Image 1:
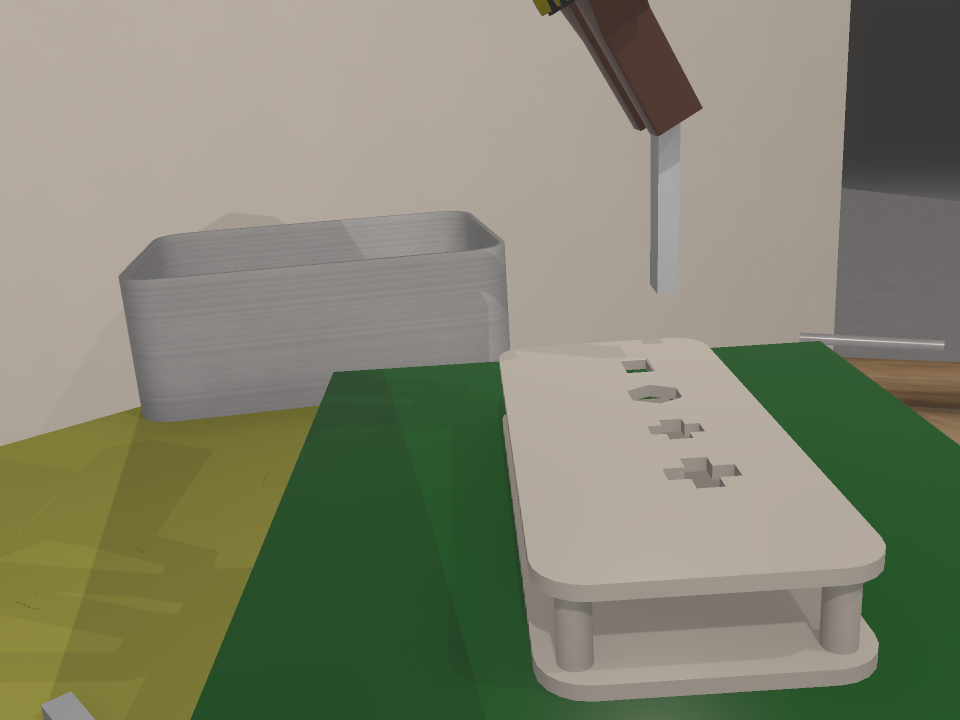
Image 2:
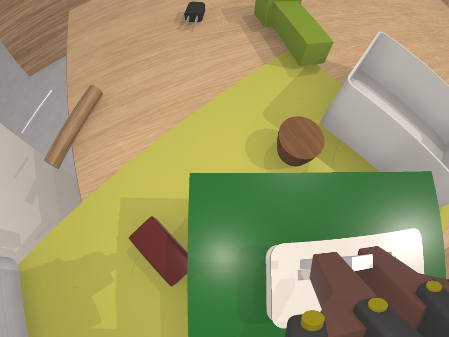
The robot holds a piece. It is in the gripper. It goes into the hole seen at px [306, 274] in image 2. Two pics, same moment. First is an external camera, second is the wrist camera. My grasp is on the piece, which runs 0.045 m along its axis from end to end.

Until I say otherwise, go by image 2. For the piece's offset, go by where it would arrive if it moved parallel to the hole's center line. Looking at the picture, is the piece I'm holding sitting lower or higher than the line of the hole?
higher

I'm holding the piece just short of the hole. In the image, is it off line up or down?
up

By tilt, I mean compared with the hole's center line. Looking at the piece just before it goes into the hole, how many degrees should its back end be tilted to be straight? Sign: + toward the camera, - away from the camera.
+2°

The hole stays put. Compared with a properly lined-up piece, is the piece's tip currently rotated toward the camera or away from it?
The tip is rotated 2° toward the camera.

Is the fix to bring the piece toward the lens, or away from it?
Away from the lens, 5.4 mm.

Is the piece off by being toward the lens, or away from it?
Toward the lens, 5.4 mm.

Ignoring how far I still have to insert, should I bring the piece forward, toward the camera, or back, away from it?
I should bring it back.
